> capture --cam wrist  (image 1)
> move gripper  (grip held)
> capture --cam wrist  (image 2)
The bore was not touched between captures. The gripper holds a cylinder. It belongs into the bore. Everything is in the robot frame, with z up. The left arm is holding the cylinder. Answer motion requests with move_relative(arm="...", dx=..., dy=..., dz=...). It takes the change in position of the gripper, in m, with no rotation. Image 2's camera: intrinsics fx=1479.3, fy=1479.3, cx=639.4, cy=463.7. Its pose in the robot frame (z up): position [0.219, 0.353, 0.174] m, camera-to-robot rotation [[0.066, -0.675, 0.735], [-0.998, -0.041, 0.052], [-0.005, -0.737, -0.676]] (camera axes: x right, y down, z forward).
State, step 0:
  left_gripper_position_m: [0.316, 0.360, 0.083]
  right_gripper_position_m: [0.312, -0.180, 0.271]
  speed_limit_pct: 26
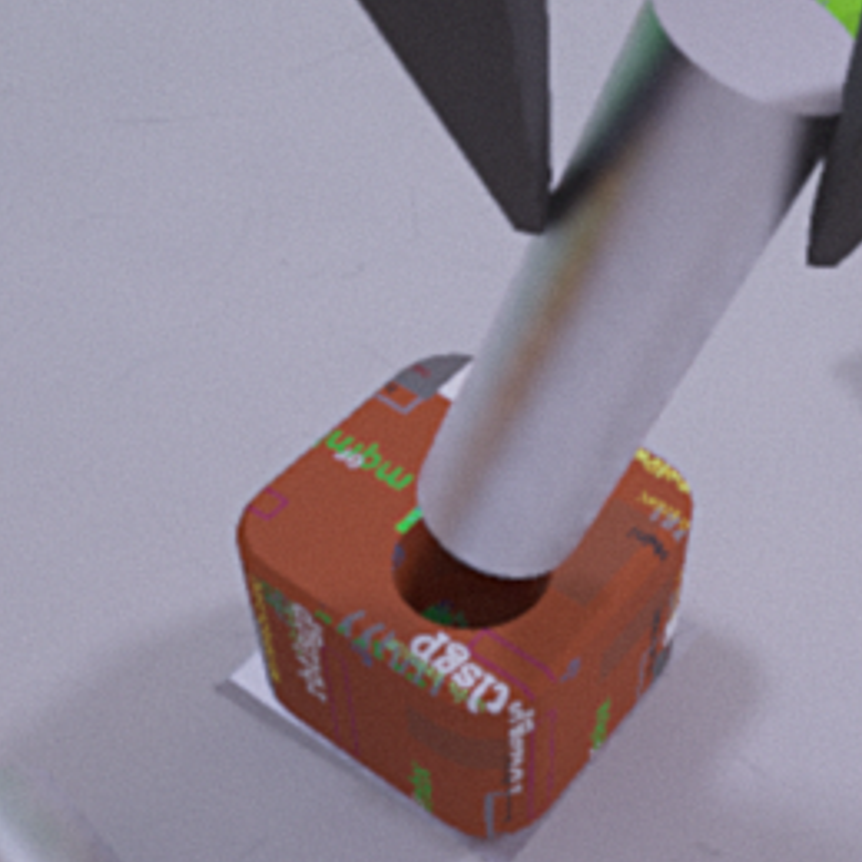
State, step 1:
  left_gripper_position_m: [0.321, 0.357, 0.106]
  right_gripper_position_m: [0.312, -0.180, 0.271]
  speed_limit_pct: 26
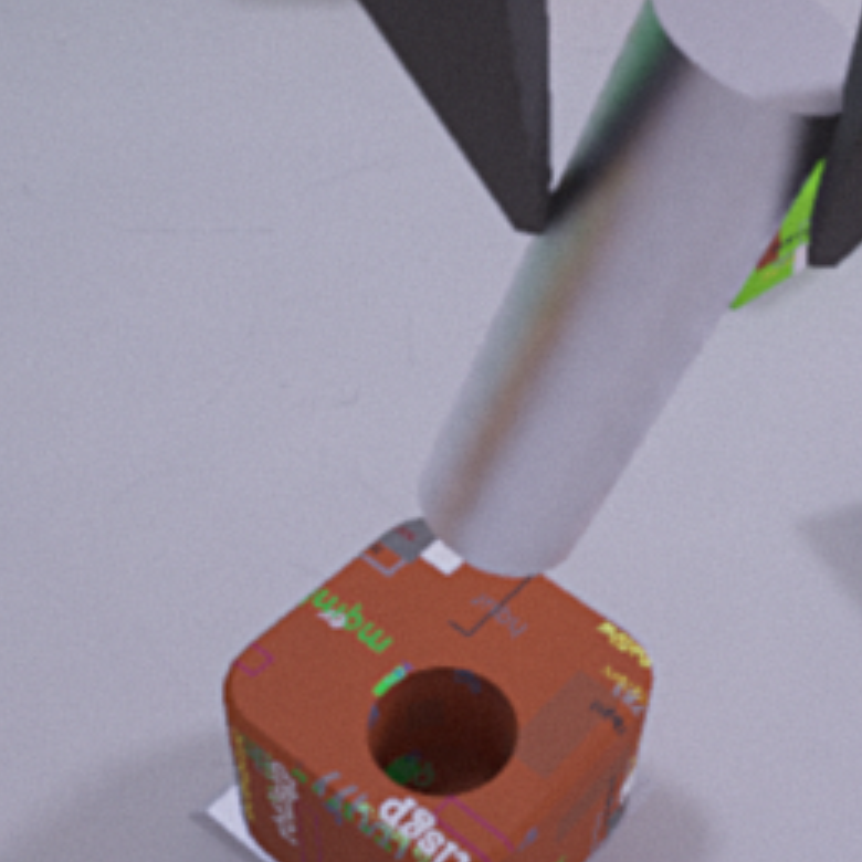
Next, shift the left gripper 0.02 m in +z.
move_relative(arm="left", dx=0.000, dy=0.000, dz=0.020)

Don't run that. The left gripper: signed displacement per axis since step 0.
[0.005, -0.003, 0.023]
